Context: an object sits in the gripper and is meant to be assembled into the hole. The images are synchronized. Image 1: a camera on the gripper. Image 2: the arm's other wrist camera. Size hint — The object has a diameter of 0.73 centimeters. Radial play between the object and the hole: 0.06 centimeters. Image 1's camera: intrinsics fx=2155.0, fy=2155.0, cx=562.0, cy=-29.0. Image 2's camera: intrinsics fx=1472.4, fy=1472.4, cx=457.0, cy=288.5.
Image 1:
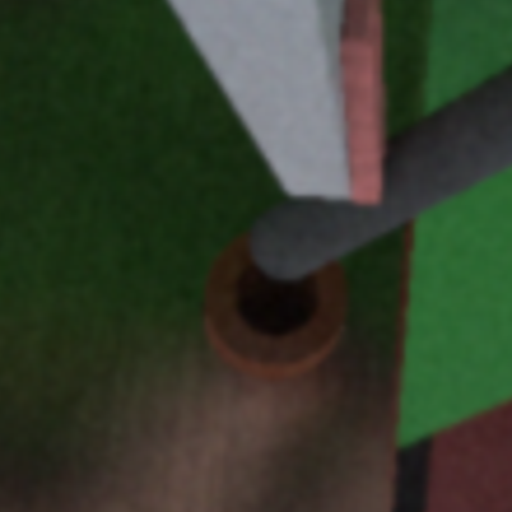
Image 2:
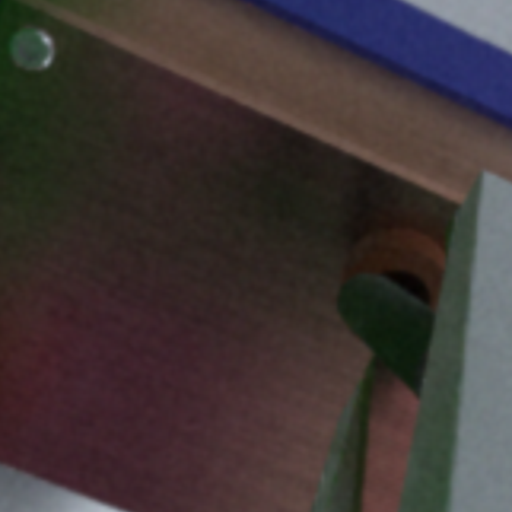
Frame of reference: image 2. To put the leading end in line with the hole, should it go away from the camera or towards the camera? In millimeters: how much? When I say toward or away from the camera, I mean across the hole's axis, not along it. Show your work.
Image 2: leading end at (367, 302), hole at (396, 300)
Image 1: leading end at (284, 243), hole at (276, 295)
Let g be the gap along the axis, d the offset away from image 2's camera, and s the offset to the right in image 2
s ≈ -3.6 mm
In image 2 it looks 0.1 mm out along the axis: 0.42 g + 0.91 d + 0.02 s = 0.1
In image 1 it looks 5.1 mm out along the axis: 0.24 g - 0.51 d - 0.82 s = 5.1
Solving: g = 4.7 mm, d = -2.0 mm
=> Away, 2.0 mm
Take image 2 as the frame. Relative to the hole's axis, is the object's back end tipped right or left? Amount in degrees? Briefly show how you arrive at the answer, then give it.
Leading end at (367, 302)
30 mm back along its center line: (408, 337)
If it were straight, that would be at (365, 427)
The difference has a component of 44.0 px right
At about 9.92 px/mm, that's 44.0 / 9.92 = 4.4 mm
Its back end leans asin(4.4 / 30) = 8° that way, so its leading end points left
=> Right, 8 degrees
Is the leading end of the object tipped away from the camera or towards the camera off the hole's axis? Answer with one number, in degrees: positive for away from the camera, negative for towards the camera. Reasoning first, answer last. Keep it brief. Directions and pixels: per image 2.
Leading end at (367, 302)
30 mm back along its center line: (408, 337)
If it were straight, that would be at (365, 427)
The difference has a component of 80.9 px towards the camera
At about 8.76 px/mm, that's 80.9 / 8.76 = 9.2 mm
Its back end leans asin(9.2 / 30) = 18° that way, so its leading end points away from the camera
=> 18
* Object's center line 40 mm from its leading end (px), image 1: (471, 138)
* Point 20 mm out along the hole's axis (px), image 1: (287, 242)
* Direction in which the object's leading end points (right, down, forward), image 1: [-0.50, 0.32, 0.81]
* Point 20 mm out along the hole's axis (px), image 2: (399, 376)
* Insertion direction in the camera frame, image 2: [-0.05, -0.41, 0.91]
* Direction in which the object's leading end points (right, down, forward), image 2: [-0.20, -0.11, 0.97]
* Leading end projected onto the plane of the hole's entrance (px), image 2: (367, 286)
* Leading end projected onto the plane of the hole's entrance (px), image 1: (282, 255)
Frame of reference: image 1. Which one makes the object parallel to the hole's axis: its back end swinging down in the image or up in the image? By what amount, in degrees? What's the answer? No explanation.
Up, 1 degree
